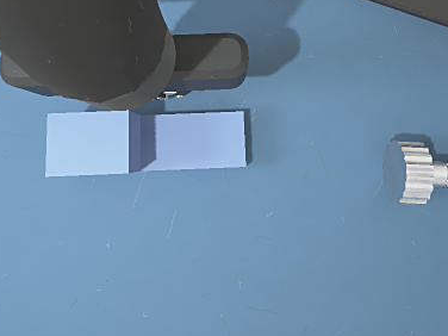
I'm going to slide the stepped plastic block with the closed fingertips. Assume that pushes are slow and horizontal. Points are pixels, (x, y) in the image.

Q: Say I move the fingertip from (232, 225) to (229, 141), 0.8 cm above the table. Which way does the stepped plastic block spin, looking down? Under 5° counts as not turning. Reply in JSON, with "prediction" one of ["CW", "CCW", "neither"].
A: {"prediction": "CCW"}

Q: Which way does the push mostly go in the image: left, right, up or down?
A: up
